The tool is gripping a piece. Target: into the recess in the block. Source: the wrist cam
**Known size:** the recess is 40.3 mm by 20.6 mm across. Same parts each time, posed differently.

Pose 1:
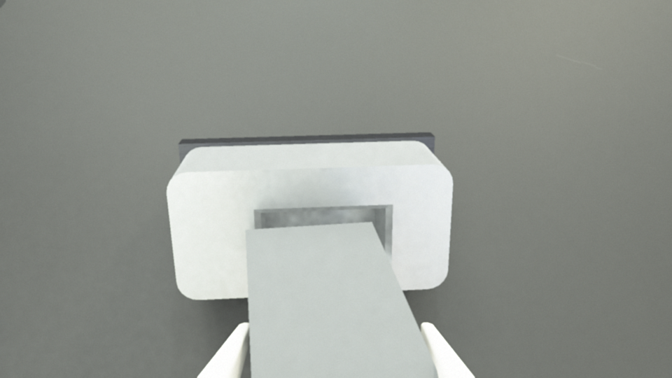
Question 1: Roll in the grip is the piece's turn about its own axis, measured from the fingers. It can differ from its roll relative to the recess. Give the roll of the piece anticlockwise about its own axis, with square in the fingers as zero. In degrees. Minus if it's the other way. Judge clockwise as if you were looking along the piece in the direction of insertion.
-1

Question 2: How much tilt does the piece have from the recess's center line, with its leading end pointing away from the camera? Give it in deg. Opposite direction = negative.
-8

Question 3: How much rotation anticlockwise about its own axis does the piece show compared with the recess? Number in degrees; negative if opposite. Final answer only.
-1
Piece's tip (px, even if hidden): [309, 251]
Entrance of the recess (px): [324, 242]
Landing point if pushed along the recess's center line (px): [308, 243]
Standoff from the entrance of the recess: 5.8 mm

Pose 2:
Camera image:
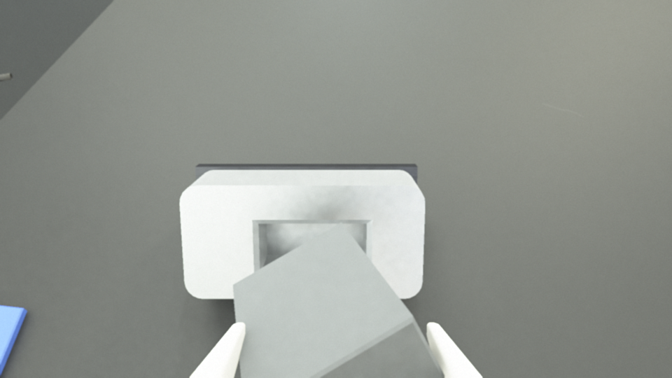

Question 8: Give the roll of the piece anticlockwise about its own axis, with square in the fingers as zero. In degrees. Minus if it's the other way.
28

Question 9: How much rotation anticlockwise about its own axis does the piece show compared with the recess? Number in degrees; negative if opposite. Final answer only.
28

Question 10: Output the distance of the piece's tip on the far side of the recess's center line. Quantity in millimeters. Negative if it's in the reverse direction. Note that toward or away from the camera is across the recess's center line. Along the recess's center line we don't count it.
-2.0
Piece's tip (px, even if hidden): [301, 276]
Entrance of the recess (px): [312, 251]
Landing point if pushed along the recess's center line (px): [306, 245]
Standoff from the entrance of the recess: 31.6 mm

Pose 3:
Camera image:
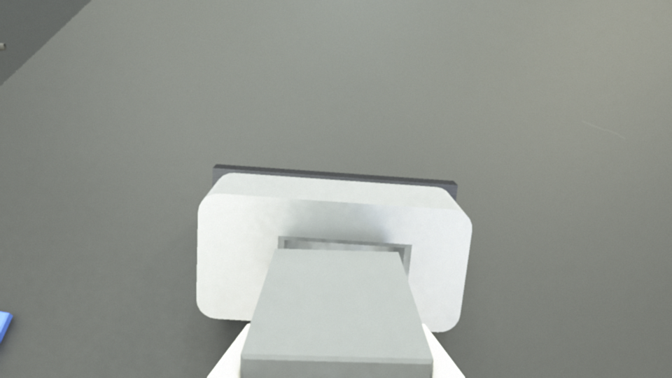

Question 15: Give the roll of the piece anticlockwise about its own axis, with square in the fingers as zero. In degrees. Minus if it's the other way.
-2

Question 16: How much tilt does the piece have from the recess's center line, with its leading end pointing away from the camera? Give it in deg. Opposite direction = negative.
2

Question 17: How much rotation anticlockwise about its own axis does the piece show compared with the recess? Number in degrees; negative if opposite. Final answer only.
3

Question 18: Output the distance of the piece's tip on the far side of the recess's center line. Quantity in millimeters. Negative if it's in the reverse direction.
-2.4
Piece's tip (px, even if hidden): [335, 278]
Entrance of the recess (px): [342, 275]
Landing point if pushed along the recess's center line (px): [335, 268]
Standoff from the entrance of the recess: 8.1 mm

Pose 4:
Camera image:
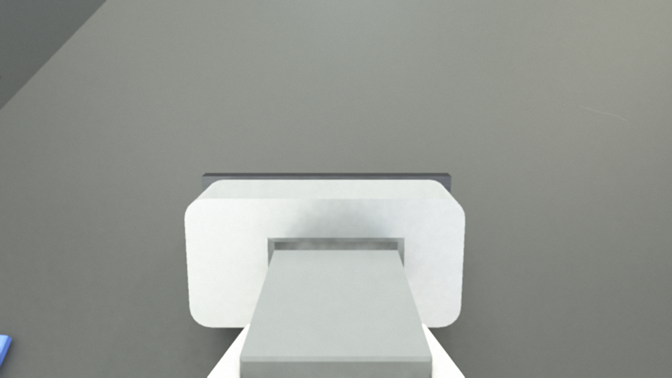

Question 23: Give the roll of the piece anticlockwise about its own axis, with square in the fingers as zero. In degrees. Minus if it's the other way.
0

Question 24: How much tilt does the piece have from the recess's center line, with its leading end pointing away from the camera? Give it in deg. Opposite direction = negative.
0

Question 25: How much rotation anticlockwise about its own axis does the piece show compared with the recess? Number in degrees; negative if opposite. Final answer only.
0

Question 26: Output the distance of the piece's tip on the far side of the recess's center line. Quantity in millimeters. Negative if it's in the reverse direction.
0.0
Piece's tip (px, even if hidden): [335, 278]
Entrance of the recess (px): [335, 273]
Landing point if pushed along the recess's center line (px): [335, 273]
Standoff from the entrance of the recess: 4.0 mm

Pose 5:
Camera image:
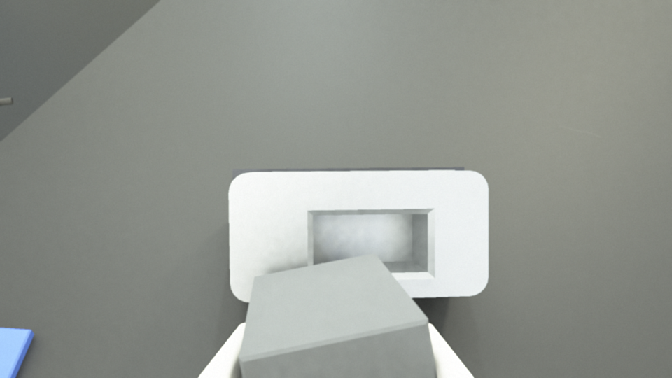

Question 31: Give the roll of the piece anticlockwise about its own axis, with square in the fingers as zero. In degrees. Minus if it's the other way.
10

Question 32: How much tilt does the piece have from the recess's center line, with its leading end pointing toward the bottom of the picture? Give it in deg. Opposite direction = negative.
-3

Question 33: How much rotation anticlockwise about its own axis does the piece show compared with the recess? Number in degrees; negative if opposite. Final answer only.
10

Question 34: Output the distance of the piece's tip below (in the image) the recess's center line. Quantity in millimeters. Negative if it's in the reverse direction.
13.7
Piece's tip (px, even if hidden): [320, 293]
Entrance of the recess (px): [372, 244]
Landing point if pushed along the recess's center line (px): [317, 285]

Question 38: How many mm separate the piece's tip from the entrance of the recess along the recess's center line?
Unclear when looking along the axis: roughly 0 to 16 mm. A side view would settle it.

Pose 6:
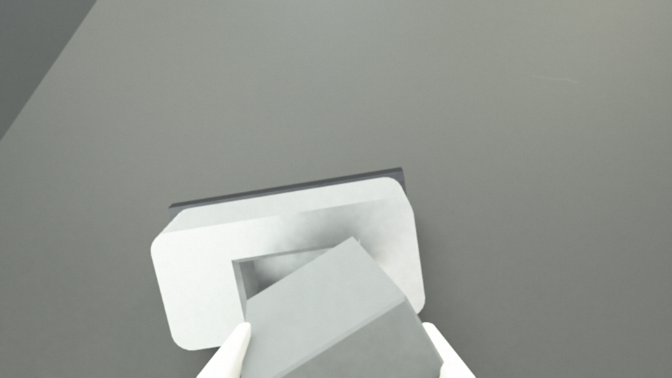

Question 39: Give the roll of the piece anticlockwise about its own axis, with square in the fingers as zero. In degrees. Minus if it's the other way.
30

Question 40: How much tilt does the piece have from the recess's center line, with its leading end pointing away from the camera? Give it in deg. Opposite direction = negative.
9

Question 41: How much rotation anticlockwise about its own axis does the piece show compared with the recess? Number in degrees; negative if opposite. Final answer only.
21

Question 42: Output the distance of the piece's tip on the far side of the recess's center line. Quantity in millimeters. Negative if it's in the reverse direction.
-3.1
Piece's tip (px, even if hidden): [315, 292]
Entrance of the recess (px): [301, 283]
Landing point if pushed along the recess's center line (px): [316, 276]
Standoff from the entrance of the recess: 13.5 mm
